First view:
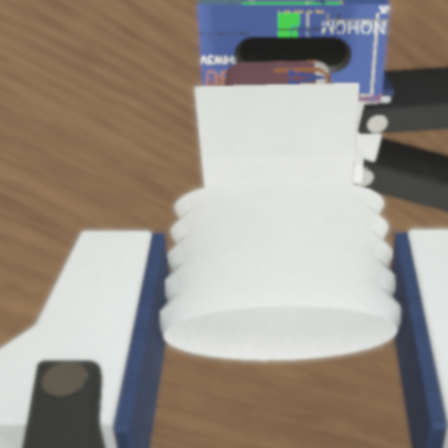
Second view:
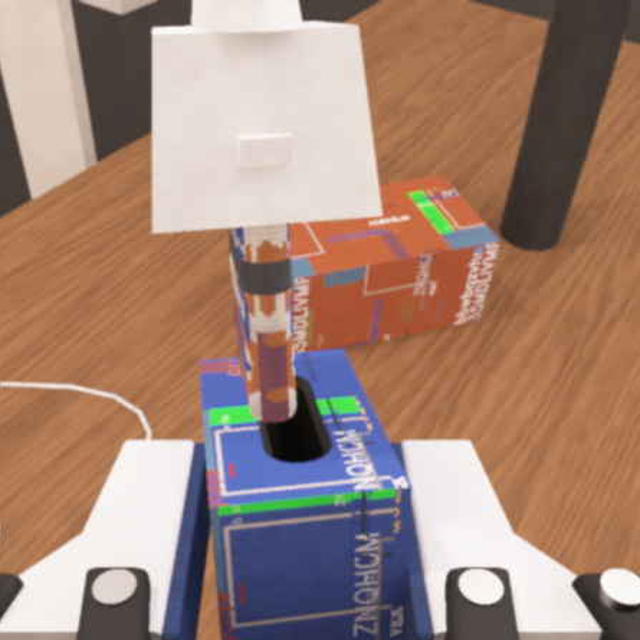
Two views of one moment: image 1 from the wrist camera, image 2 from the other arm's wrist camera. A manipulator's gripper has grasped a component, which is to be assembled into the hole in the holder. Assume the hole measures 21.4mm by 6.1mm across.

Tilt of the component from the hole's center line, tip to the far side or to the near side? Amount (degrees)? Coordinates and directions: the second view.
0°

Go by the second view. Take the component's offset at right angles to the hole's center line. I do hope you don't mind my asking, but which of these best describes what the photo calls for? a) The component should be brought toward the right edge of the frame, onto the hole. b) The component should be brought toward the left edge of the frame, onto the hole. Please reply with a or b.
a

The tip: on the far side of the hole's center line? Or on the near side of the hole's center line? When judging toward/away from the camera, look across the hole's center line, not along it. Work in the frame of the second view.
Far side

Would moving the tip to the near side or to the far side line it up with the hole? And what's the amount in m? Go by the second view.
Near side, 0.0027 m

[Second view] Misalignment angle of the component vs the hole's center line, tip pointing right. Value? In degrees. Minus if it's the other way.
1

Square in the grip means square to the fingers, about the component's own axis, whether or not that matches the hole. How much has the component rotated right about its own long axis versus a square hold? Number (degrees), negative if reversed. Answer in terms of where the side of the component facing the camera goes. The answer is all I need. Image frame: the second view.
1

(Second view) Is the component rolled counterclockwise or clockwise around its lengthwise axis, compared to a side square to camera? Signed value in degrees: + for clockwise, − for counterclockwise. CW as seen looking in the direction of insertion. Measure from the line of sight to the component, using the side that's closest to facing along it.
-6

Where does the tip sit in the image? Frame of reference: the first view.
(277, 73)

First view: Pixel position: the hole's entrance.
(293, 55)

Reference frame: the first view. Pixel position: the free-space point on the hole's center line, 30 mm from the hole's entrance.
(295, 137)

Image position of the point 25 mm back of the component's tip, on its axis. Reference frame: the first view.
(278, 144)

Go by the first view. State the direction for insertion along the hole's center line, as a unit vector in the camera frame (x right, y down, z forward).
[-0.02, -0.59, 0.81]

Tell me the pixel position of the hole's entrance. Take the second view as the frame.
(288, 413)

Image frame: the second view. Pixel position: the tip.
(265, 384)

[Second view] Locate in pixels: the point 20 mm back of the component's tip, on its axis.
(256, 232)

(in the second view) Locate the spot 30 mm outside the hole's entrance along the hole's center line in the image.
(281, 174)

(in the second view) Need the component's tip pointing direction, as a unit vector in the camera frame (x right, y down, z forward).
[0.03, 0.90, 0.43]

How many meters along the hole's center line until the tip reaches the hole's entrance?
0.0029 m

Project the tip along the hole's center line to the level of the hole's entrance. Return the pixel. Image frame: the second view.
(266, 404)

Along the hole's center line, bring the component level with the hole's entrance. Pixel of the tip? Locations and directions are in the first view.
(277, 66)
